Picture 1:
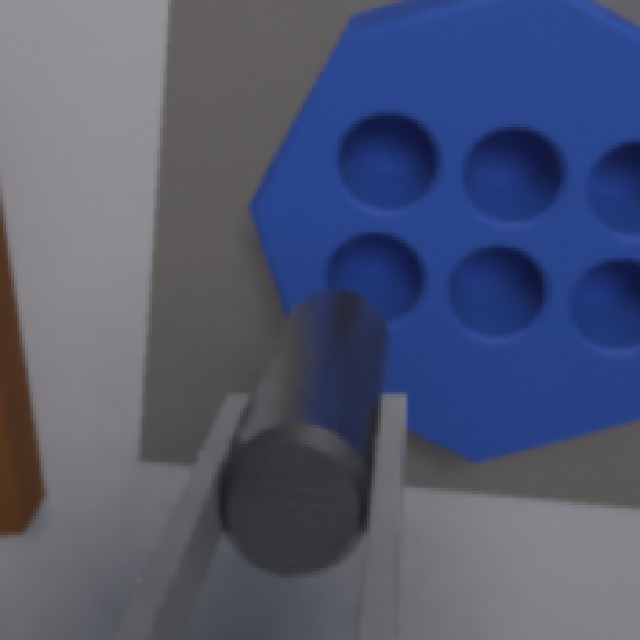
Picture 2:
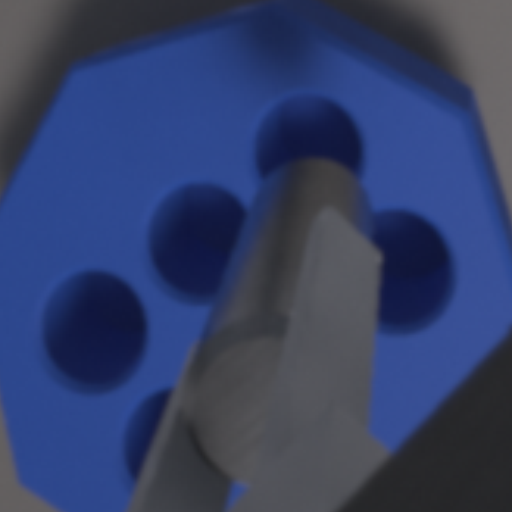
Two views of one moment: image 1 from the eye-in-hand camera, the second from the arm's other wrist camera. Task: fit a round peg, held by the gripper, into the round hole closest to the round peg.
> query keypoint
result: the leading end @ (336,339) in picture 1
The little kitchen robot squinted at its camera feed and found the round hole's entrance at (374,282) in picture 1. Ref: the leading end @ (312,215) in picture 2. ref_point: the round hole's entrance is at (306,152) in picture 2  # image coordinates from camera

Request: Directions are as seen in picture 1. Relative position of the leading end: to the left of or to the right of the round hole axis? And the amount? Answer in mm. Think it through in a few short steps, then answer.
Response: Leading end at (336,339), round hole at (374,282)
Gap along the axis ≈ 36.4 mm
Pushed straight in, it lands at (352,256)
Its miss has a component of 26.0 px to the left
Scale that way ≈ 3.76 px/mm
Offset = 26.0 / 3.76 = 6.9 mm
Answer: left, 6.9 mm

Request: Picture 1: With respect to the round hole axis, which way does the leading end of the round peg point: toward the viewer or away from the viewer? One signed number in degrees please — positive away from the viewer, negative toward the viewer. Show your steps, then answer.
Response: Leading end at (336,339)
50 mm back along its center line: (298,486)
If it were straight, that would be at (300,529)
The difference has a component of 39.9 px toward the viewer
At about 5.62 px/mm, that's 39.9 / 5.62 = 7.1 mm
Its back end leans asin(7.1 / 50) = 8° that way, so its leading end points away from the viewer
Answer: +8

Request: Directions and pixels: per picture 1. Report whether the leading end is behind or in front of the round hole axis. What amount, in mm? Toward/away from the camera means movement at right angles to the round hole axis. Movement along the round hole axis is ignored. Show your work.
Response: Picture 1: leading end at (336,339), round hole at (374,282)
Picture 2: leading end at (312,215), round hole at (306,152)
Let g be the gap along the axis, d the offset away from picture 1's camera, and s the offset to the right in picture 1
s ≈ -6.9 mm
In picture 1 it looks 12.3 mm out along the axis: 0.5 g + 0.87 d + 0.03 s = 12.3
In picture 2 it looks 8.2 mm across the axis (right is positive): -0.96 d - 0.28 s = 8.2
Solving: g = 36.4 mm, d = -6.5 mm
Answer: in front, 6.5 mm

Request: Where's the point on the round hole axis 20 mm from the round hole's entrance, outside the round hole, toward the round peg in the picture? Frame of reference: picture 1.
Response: (368,326)

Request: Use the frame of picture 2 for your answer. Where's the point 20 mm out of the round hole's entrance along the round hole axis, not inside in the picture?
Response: (285,180)

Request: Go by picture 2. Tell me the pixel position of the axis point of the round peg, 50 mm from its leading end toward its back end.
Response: (273,385)

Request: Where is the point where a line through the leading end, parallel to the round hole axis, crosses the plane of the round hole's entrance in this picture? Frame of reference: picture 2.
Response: (345,157)
